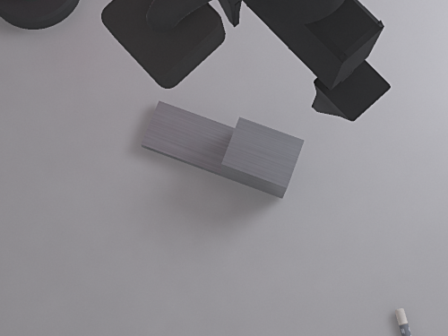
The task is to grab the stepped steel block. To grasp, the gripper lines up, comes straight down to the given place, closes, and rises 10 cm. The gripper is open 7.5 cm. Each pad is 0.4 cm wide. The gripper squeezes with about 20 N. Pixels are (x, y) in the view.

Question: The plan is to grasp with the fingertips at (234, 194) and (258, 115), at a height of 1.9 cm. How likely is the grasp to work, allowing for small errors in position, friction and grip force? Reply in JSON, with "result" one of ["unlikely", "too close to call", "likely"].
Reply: {"result": "likely"}
